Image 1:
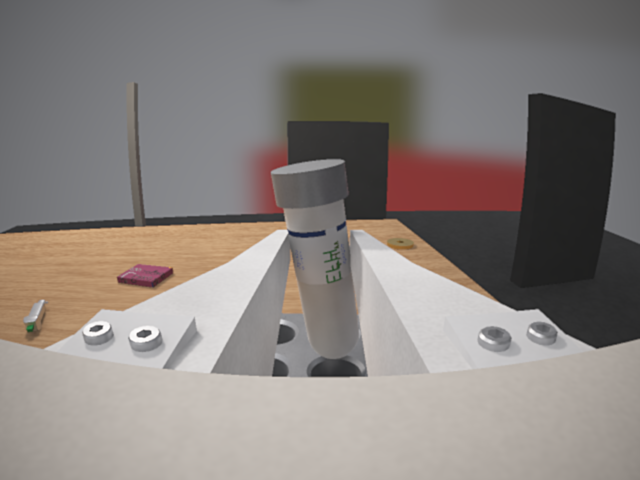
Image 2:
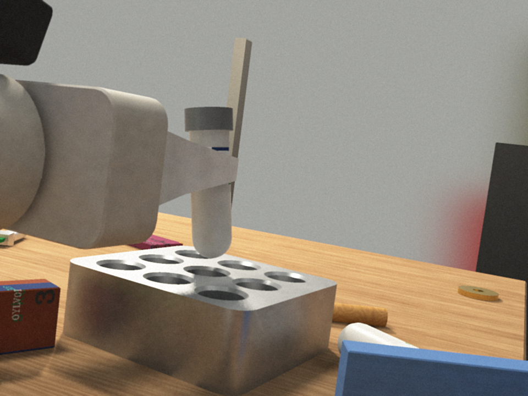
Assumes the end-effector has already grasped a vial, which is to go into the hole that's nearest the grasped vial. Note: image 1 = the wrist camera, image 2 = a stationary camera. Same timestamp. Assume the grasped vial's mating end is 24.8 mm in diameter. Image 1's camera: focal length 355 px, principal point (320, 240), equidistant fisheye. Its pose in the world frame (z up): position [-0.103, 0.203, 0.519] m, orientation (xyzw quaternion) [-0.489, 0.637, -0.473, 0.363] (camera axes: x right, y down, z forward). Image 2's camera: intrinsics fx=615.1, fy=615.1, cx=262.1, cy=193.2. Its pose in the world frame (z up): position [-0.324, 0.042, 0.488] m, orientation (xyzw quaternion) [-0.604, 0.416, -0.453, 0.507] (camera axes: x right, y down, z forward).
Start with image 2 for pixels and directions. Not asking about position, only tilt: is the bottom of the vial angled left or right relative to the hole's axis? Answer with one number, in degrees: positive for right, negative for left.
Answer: 8

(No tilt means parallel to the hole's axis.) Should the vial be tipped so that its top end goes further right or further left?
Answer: right

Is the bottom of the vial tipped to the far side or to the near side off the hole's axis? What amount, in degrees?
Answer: Near side, 2 degrees

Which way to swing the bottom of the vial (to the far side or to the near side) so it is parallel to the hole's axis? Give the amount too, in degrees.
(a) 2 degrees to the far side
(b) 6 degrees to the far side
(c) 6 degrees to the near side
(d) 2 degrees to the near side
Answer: a

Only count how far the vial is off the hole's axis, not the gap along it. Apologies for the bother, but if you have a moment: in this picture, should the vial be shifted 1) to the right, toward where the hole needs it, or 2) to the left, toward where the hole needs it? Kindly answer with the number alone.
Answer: 2

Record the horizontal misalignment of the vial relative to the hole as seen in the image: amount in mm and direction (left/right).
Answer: 2.4 mm right

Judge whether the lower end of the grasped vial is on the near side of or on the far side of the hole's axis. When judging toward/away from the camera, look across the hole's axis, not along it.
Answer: Far side

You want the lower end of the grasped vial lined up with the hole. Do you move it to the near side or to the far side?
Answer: Near side
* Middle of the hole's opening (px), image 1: (336, 370)
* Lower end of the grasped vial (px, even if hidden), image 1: (336, 353)
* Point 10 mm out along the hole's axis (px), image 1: (336, 354)
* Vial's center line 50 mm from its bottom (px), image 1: (322, 261)
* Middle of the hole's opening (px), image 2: (206, 271)
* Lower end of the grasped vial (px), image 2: (212, 257)
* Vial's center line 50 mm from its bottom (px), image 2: (210, 177)
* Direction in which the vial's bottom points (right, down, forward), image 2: [0.02, 1.00, 0.05]
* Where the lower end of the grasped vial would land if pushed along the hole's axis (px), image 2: (210, 270)
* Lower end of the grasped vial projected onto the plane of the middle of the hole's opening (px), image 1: (336, 365)

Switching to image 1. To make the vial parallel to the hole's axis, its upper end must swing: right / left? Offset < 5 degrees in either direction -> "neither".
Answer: Right
